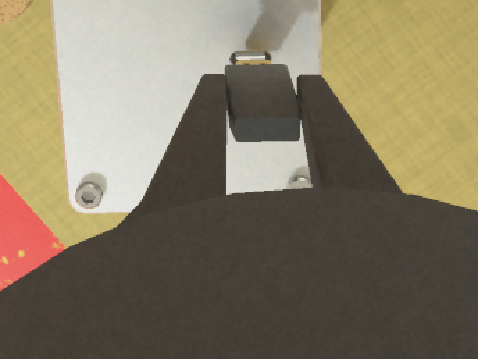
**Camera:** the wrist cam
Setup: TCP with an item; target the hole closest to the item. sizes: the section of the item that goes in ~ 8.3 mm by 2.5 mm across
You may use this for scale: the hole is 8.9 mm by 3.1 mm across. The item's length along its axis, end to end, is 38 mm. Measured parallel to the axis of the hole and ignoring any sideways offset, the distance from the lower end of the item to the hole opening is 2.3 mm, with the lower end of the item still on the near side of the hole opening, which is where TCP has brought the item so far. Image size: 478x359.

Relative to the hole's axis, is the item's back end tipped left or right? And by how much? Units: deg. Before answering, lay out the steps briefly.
Leading end at [253, 64]
30 mm back along its center line: [264, 113]
If it were straight, that would be at [257, 113]
The difference has a component of 6.6 px right
At about 5.15 px/mm, that's 6.6 / 5.15 = 1.3 mm
Its back end leans asin(1.3 / 30) = 2° that way, so its leading end points left
So: right, 2°

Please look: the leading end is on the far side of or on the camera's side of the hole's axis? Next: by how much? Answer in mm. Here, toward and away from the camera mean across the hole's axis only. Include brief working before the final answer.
Leading end at [253, 64], hole at [250, 58]
Gap along the axis ≈ 2.3 mm
Pushed straight in, it lands at [253, 61]
Its miss has a component of 2.7 px away from the camera
Scale that way ≈ 4.22 px/mm
Offset = 2.7 / 4.22 = 0.6 mm
So: far side, 0.6 mm
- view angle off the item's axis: 19°
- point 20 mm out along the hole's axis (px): [252, 89]
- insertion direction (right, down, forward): [0.01, -0.27, 0.96]
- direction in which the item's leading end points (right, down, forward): [-0.03, -0.27, 0.96]
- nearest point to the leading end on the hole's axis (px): [250, 62]
